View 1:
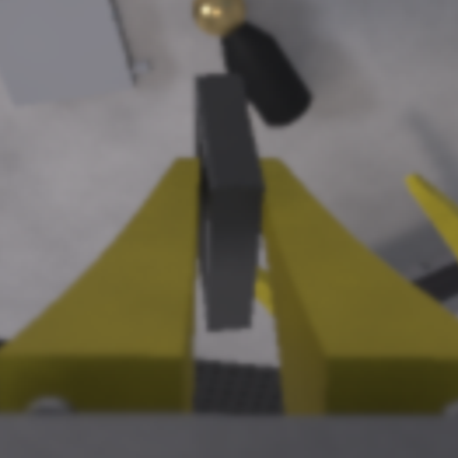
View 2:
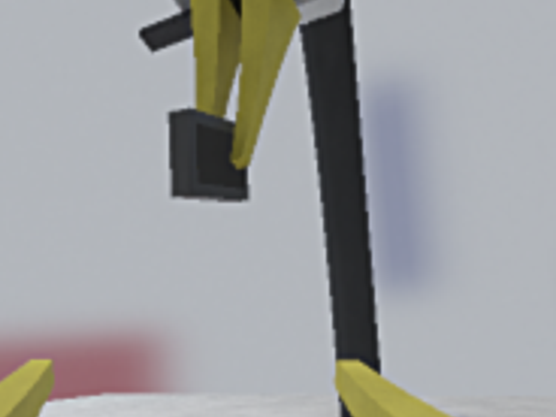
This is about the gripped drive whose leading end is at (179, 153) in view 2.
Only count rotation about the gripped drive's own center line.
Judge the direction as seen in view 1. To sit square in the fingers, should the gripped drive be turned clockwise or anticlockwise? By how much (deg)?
clockwise, 6 deg

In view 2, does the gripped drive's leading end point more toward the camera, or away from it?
toward

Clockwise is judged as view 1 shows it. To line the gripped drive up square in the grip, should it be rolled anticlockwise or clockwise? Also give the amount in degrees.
clockwise, 6 deg

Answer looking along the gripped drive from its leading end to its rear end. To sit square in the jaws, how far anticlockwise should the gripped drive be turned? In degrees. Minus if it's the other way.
6

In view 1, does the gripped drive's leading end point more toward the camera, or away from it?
away

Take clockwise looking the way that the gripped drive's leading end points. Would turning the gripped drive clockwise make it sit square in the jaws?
yes
